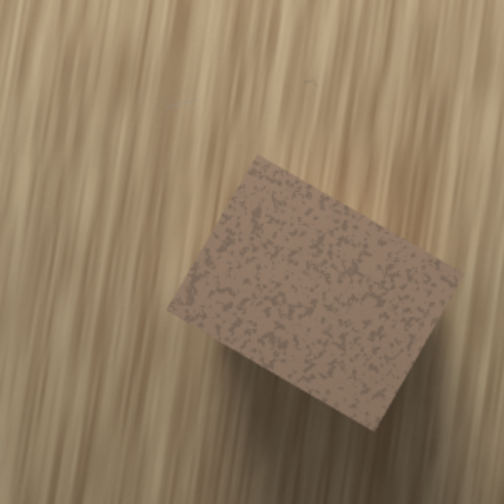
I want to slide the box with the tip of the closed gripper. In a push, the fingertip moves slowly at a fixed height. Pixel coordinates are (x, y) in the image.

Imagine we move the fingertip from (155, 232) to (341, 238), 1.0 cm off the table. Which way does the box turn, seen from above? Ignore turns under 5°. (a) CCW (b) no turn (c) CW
c
